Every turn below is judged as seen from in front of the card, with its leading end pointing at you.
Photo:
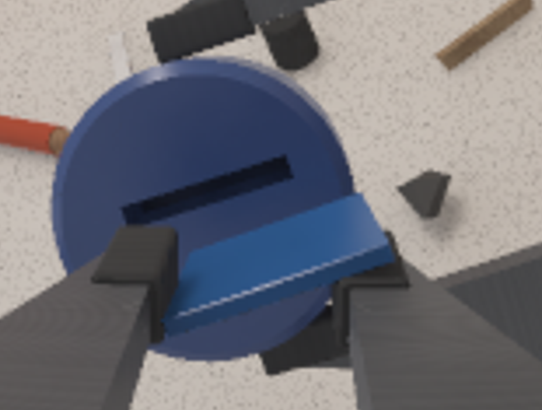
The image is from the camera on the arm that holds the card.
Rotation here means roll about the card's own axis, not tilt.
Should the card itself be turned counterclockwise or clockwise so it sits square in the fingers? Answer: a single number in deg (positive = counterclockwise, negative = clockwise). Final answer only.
21
